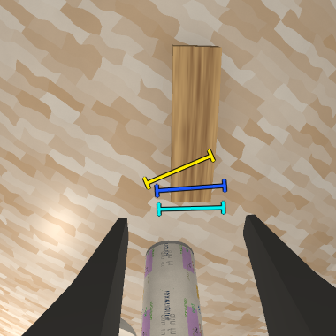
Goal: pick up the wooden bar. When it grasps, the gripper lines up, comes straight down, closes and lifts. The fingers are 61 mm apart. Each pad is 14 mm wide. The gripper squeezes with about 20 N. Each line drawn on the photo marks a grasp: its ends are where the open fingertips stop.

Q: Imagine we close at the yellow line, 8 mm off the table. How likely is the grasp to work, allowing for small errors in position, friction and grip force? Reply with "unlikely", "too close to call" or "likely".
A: unlikely
